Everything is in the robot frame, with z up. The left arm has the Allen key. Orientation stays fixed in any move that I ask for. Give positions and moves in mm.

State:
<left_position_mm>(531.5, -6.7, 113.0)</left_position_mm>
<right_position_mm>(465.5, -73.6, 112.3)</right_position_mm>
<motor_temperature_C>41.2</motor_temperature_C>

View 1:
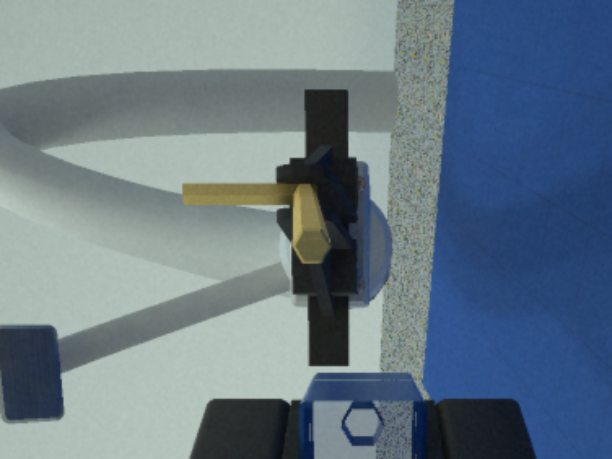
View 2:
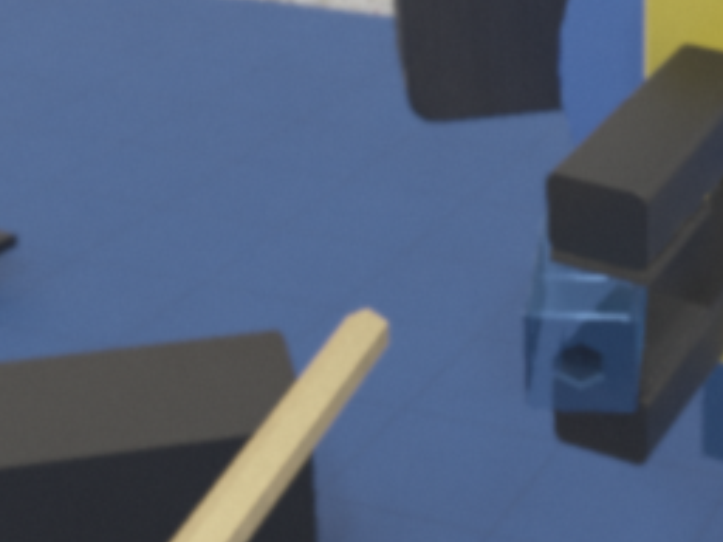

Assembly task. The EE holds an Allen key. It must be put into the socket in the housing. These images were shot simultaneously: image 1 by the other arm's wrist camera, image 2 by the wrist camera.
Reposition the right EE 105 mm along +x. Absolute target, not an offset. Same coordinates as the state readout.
(570.5, -73.6, 112.3)
